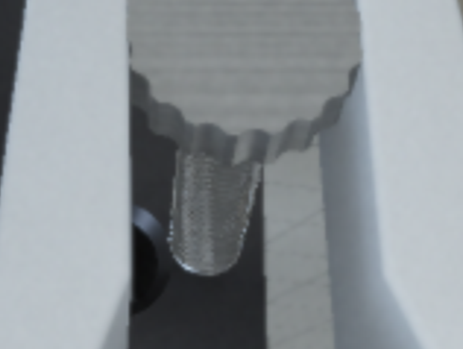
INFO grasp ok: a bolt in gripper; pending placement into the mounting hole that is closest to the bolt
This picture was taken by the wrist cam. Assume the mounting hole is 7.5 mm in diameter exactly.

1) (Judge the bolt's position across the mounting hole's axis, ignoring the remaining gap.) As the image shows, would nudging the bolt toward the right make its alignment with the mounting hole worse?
Yes

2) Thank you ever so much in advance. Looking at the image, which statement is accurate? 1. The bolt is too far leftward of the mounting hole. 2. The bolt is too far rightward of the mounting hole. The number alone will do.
2

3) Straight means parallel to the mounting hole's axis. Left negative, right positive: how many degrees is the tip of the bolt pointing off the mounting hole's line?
4°

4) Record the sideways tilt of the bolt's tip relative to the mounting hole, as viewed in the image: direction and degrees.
Right, 4°

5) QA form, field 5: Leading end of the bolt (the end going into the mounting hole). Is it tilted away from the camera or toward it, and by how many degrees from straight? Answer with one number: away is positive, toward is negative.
-5°

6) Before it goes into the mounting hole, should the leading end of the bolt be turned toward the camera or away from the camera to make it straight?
away

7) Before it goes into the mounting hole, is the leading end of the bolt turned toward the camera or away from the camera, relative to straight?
toward

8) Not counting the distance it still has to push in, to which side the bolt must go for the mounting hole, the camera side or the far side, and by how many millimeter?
To the camera side, 3 mm.

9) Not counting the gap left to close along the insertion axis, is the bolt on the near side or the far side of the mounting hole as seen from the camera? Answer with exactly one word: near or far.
far

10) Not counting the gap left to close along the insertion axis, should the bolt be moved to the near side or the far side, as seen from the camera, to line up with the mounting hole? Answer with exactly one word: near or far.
near
